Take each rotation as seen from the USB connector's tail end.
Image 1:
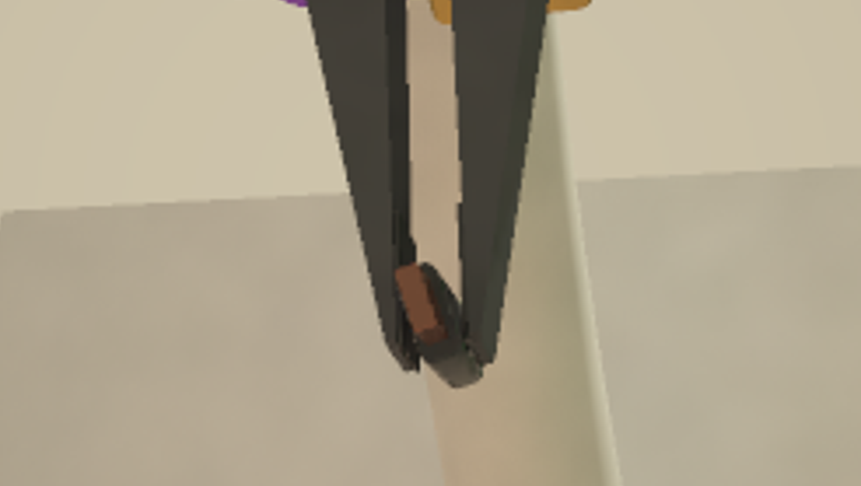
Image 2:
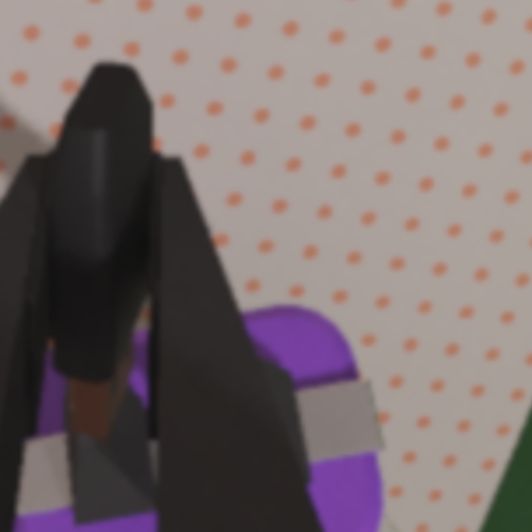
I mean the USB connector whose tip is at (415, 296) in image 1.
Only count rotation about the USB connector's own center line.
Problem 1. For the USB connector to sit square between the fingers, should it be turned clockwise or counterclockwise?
counterclockwise

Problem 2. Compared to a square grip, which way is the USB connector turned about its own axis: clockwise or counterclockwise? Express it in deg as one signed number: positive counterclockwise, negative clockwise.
-15
